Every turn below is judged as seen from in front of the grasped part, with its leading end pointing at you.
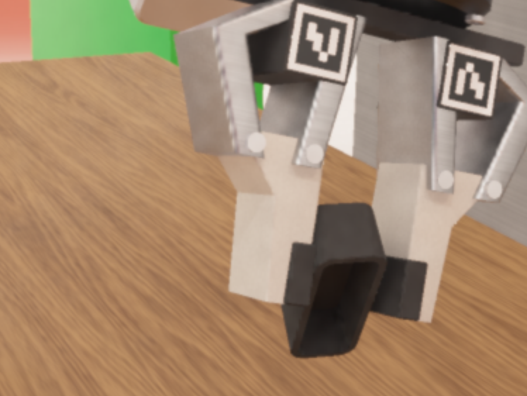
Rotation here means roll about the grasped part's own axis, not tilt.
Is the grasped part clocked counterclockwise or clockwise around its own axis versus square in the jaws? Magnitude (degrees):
18.3° counterclockwise
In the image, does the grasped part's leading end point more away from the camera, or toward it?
Toward
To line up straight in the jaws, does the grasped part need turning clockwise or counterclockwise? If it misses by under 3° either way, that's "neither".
Clockwise
